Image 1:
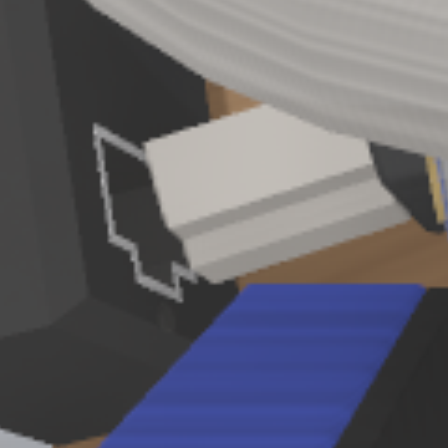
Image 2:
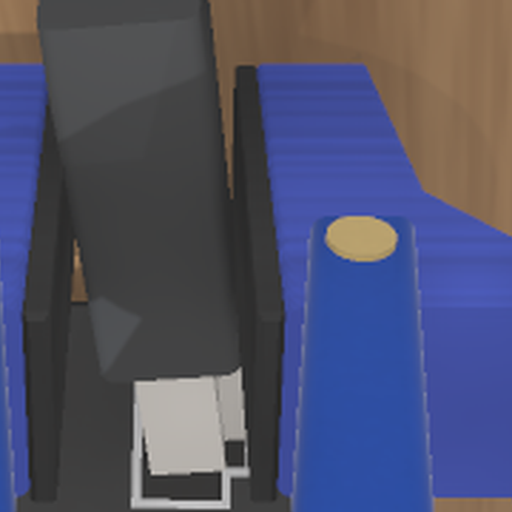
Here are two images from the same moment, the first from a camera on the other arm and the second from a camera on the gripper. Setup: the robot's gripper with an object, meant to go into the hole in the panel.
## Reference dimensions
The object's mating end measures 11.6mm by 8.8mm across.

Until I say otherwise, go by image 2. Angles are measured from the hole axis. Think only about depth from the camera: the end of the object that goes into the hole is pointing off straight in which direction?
Toward the camera
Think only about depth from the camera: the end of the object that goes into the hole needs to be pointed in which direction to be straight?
Away from the camera
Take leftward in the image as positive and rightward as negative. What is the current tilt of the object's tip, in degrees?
-6.4°
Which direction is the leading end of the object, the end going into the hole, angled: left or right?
right
